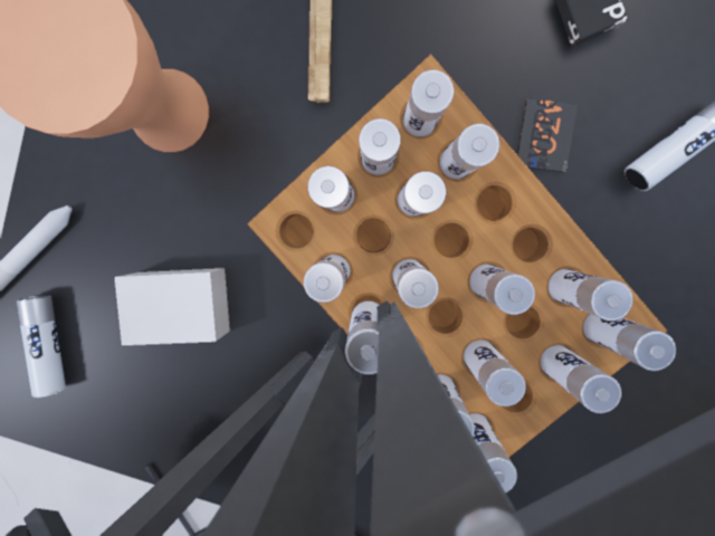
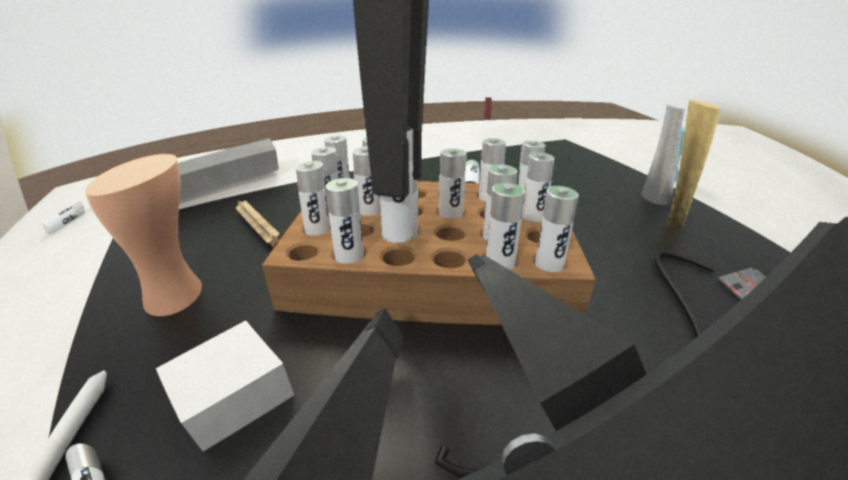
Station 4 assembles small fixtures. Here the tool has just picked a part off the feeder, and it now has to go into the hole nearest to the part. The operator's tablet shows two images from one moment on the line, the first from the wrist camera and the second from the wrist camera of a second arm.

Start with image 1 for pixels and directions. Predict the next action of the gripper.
It's lined up and straight, so slide it straight in.
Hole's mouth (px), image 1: (368, 312)
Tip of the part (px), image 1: (368, 317)
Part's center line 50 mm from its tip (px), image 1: (368, 352)
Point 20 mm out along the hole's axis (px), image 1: (368, 322)
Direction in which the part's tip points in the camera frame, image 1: [0.03, -0.10, 0.99]
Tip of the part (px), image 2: (397, 235)
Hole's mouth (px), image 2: (398, 255)
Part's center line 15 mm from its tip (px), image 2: (396, 206)
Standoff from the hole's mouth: 10.8 mm
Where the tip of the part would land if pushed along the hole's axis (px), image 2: (398, 255)
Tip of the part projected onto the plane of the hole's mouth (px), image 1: (368, 312)
